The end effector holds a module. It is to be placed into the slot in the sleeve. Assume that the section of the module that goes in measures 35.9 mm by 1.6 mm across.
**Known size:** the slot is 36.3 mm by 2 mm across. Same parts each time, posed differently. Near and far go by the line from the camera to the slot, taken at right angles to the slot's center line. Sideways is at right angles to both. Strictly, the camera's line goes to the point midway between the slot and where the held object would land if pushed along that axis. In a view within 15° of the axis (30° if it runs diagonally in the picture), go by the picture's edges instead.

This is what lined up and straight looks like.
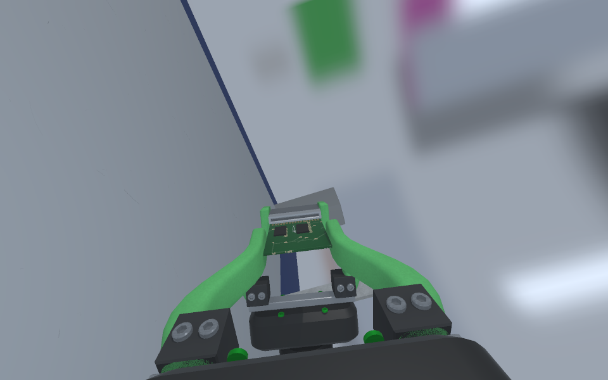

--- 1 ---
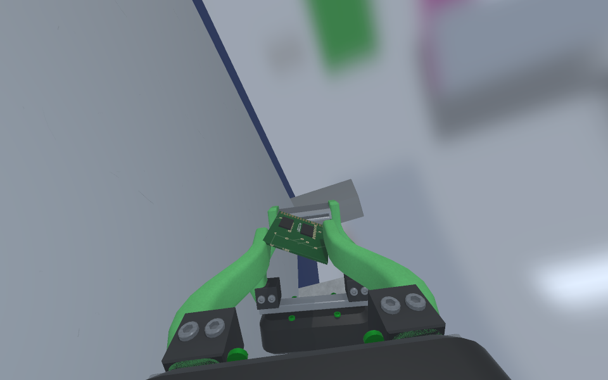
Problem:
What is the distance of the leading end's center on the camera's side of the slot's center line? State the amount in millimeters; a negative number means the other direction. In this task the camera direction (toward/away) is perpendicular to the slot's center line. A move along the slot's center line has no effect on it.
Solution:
-0.1
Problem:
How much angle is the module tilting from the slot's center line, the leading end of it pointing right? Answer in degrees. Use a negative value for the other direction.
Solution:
5
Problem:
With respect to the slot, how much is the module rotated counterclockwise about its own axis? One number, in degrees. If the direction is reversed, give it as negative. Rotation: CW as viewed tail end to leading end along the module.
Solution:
-25
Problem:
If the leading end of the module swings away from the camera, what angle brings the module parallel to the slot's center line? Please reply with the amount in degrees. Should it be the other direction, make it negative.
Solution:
3
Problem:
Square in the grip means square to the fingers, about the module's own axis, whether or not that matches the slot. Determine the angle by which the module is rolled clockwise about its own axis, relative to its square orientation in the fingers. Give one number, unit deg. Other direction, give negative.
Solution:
23
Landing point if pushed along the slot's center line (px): (303, 218)
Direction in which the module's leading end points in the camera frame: [0.11, -0.25, 0.96]

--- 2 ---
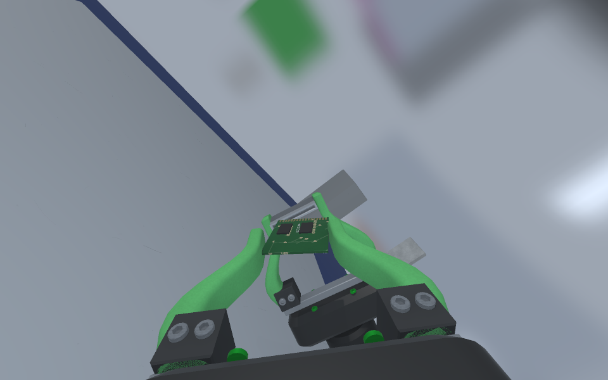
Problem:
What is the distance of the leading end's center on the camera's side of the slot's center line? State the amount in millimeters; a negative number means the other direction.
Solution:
2.4
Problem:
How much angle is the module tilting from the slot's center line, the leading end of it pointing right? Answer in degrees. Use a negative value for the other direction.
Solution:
10
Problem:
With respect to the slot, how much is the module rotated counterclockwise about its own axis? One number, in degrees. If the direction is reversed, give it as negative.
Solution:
-21
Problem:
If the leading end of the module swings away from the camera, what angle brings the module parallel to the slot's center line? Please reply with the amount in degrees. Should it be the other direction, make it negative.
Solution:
3
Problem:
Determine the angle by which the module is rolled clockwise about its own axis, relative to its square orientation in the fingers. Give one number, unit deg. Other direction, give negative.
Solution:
0
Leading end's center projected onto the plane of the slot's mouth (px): (302, 212)
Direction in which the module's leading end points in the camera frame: [0.12, -0.25, 0.96]

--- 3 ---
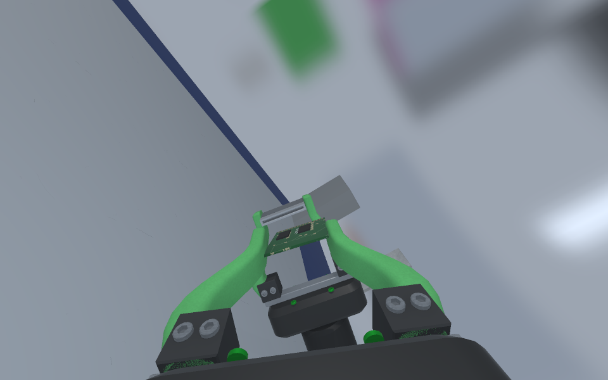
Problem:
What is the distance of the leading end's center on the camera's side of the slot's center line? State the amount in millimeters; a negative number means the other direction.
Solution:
0.6
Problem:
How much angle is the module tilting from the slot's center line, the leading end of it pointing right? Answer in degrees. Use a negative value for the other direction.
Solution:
6
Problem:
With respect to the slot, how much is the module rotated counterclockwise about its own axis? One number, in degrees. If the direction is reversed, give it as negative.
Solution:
-2
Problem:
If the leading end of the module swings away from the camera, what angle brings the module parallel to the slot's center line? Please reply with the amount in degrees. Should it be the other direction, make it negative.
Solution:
-6
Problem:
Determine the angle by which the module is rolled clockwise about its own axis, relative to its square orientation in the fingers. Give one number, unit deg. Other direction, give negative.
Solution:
-12
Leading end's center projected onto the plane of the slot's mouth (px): (299, 213)
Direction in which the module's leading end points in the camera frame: [0.07, -0.07, 0.99]

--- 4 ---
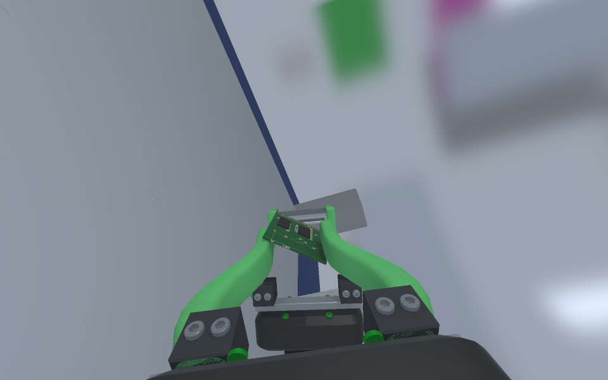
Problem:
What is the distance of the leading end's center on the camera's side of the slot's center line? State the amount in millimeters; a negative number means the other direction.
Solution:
3.1
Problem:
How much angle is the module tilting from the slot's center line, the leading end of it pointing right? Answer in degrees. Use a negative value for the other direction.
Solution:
0
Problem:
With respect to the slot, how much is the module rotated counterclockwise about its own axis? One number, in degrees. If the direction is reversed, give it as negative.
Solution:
-29
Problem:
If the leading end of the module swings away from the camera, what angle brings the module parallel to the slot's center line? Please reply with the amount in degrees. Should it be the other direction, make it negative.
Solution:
0
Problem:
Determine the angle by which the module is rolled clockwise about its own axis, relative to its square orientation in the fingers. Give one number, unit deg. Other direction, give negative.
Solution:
29
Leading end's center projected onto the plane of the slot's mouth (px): (300, 217)
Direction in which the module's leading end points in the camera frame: [0.05, -0.18, 0.98]

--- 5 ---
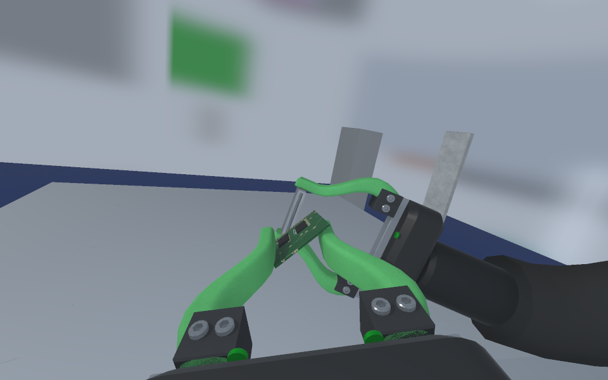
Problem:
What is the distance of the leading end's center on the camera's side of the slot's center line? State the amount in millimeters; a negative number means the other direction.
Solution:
-5.3
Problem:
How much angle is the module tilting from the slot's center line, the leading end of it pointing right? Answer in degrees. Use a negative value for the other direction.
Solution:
-4
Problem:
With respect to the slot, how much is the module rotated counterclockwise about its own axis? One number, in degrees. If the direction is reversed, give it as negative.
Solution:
-33
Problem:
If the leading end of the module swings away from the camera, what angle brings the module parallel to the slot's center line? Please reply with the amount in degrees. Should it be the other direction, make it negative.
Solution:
-7
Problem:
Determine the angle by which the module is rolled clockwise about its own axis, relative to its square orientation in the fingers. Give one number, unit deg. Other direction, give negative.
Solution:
-31
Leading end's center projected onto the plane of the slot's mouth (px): (294, 223)
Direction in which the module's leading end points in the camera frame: [-0.11, -0.06, 0.99]

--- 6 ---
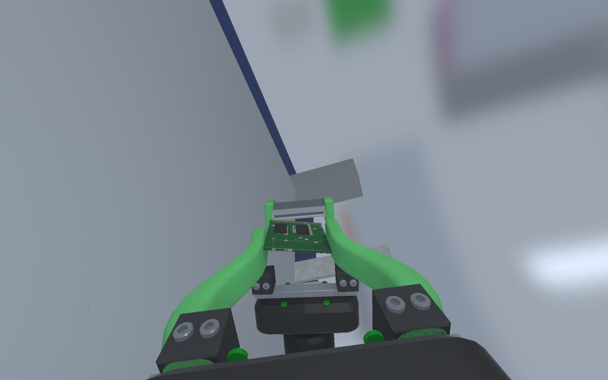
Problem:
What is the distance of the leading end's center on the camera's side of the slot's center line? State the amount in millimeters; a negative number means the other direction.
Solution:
-1.9
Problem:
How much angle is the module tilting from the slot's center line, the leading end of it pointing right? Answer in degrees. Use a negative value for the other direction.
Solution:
-4
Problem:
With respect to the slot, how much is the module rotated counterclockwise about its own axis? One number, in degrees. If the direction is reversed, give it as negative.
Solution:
-11
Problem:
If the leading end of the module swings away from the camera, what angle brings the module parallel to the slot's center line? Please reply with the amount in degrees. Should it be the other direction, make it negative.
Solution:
-8
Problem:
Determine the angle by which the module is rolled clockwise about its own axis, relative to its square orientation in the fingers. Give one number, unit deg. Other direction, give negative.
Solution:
11
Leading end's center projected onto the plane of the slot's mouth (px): (296, 217)
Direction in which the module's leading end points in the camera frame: [-0.05, -0.18, 0.98]

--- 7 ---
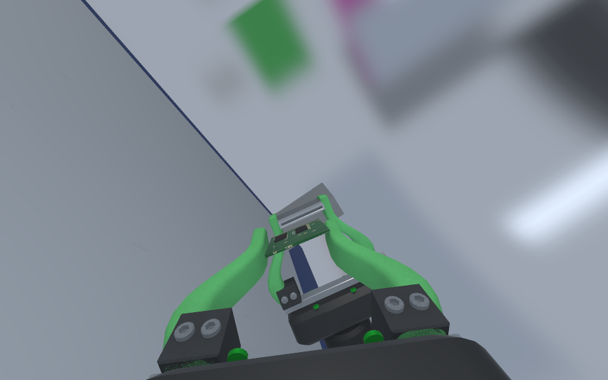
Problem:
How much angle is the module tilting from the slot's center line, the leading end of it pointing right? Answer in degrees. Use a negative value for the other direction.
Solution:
1
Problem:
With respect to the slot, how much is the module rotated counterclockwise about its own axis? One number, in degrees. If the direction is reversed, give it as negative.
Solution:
-1
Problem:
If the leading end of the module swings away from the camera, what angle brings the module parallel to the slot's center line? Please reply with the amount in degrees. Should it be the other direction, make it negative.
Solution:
-10
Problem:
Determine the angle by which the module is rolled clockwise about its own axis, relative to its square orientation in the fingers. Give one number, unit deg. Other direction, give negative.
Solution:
-15
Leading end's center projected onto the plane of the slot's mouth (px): (291, 220)
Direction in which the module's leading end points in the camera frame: [-0.04, 0.01, 1.00]
